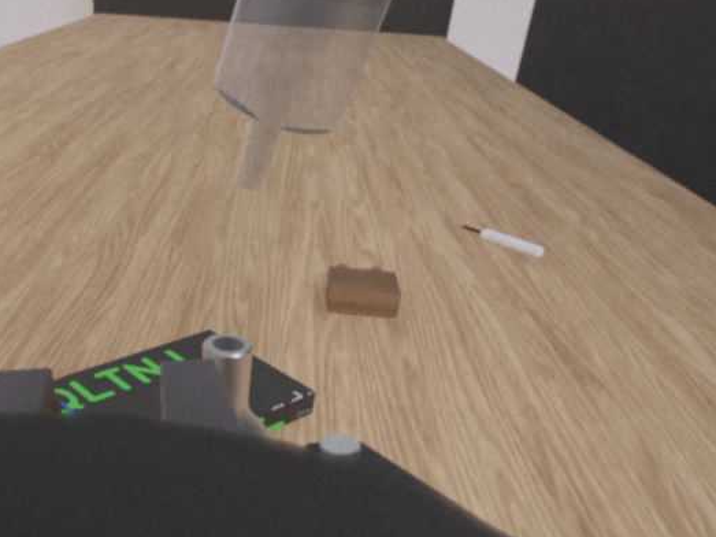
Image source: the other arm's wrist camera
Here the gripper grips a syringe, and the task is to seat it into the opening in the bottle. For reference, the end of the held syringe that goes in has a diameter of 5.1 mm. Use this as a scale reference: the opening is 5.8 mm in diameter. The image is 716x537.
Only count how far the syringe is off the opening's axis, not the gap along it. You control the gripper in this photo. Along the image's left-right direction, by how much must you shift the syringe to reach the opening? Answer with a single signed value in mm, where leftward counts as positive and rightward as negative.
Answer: +1.4 mm
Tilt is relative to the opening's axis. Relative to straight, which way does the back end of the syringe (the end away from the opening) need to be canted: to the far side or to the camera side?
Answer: Far side
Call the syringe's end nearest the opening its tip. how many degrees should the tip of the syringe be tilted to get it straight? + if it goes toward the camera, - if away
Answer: +12°
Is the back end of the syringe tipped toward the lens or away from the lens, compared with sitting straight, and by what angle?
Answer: Toward the lens, 12°
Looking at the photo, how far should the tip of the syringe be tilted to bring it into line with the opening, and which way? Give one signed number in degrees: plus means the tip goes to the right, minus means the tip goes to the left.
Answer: 14°
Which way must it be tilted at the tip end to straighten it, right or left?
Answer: right
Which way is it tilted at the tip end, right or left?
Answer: left
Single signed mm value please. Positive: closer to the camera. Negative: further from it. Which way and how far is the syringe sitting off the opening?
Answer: -1.0
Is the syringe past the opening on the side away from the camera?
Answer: Yes
